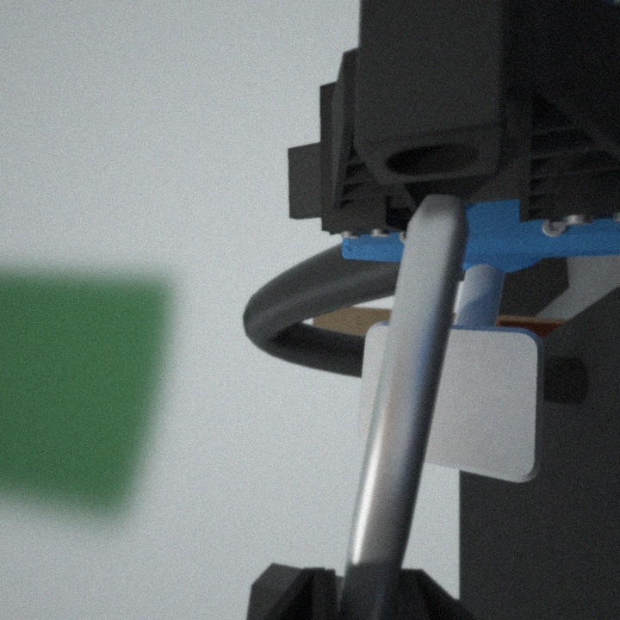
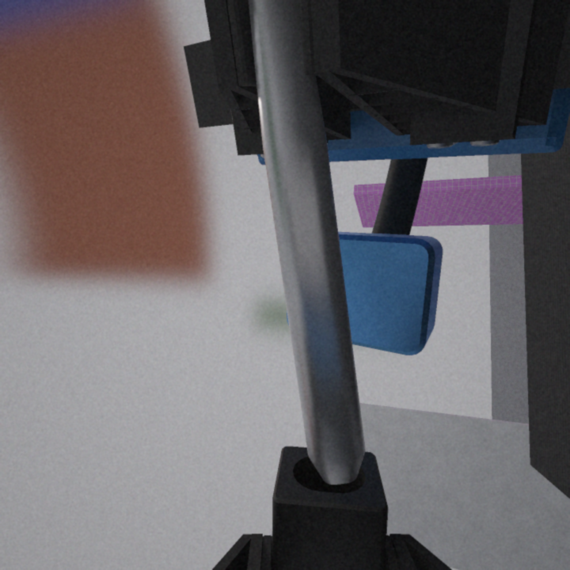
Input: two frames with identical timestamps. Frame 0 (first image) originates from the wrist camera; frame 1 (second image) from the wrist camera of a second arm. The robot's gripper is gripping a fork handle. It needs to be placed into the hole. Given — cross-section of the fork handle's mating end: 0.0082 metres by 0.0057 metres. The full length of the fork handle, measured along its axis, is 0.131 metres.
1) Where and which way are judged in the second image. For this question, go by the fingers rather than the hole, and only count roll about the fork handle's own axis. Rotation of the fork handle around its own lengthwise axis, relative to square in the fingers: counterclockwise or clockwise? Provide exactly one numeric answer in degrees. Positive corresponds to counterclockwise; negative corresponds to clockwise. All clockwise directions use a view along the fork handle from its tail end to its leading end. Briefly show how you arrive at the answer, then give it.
Across its leading end, its midline runs from x=322, y=477 to x=357, y=473
Square in the fingers, that would run from x=324, y=472 to x=356, y=479
So it's rolled about 27° counterclockwise
Answer: 27
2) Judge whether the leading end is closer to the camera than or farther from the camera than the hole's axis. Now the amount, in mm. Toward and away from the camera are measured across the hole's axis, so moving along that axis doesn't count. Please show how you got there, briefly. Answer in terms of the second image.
The second image: leading end at x=339, y=475, hole at x=328, y=472
The first image: leading end at x=444, y=198, hole at x=430, y=161
Let g be the gap along the axis, d the offset away from the second image's camera, and s the offset to the right in the second image
s ≈ 1.7 mm
In the second image it looks -0.2 mm out along the axis: 0.82 g + 0.57 d - 0.01 s = -0.2
In the first image it looks 5.0 mm out along the axis: 0.92 g - 0.39 d - 0.02 s = 5.0
Solving: g = 3.3 mm, d = -5.1 mm
Answer: 5.1 mm closer
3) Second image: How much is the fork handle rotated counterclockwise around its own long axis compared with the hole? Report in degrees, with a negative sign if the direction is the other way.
5
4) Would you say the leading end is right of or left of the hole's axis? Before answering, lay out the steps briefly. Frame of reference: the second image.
Leading end at x=339, y=475, hole at x=328, y=472
Gap along the axis ≈ 3.3 mm
Pushed straight in, it lands at x=339, y=497
Its miss has a component of 11.2 px right
Scale that way ≈ 6.66 px/mm
Offset = 11.2 / 6.66 = 1.7 mm
Answer: Right
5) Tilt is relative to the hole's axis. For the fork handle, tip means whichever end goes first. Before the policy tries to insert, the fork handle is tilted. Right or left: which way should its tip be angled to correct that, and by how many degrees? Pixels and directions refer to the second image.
Left, 9 degrees
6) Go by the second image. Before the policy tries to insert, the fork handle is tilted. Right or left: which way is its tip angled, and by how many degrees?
Right, 9 degrees
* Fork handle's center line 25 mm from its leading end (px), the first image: x=409, y=376
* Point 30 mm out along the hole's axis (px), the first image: x=423, y=398
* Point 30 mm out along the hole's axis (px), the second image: x=335, y=287
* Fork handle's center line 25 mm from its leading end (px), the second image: x=316, y=306
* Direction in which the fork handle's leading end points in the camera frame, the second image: [0.14, 0.98, 0.12]
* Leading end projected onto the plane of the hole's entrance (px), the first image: x=444, y=174
